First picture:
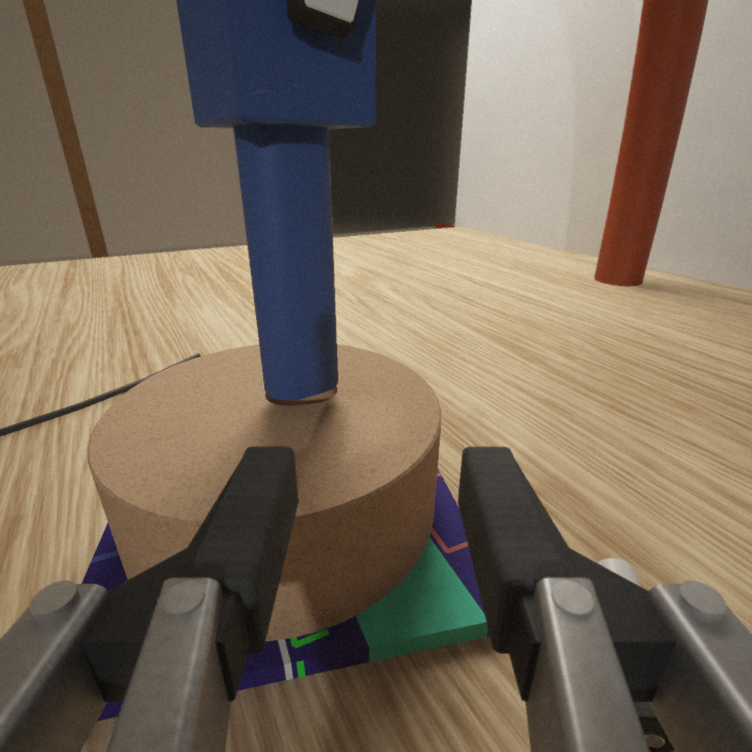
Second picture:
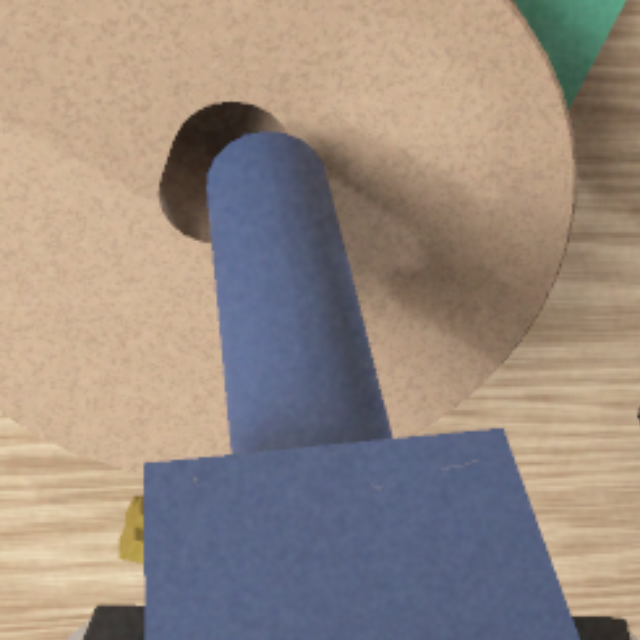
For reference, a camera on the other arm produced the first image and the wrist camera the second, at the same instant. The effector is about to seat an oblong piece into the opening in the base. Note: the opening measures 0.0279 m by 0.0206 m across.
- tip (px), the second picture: [268, 205]
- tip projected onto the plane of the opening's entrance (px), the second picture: [265, 185]
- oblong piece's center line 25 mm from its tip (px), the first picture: [297, 319]
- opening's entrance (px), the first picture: [301, 391]
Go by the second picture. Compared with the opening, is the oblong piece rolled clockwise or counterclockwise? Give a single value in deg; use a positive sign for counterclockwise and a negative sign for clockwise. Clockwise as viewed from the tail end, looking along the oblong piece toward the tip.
22
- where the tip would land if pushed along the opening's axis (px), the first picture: [303, 400]
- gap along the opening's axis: 6.7 mm
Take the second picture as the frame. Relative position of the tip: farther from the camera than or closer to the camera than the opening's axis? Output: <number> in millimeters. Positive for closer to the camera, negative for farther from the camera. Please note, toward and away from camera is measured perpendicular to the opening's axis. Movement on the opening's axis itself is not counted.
-2.9
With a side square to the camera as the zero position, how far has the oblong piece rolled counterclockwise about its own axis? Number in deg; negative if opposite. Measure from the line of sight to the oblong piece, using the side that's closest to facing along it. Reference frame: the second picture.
-6
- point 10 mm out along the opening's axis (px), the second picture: [229, 204]
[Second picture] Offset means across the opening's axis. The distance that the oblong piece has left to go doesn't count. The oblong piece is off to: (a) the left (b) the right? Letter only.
b
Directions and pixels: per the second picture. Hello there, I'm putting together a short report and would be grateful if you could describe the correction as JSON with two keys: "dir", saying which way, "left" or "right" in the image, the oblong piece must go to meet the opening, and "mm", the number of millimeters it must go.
{"dir": "left", "mm": 6.4}
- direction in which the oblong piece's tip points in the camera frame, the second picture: [-0.19, -0.60, 0.78]
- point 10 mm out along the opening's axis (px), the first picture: [299, 368]
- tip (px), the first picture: [302, 384]
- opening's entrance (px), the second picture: [225, 175]
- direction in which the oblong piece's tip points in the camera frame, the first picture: [-0.01, 0.90, 0.44]
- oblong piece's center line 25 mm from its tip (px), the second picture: [282, 286]
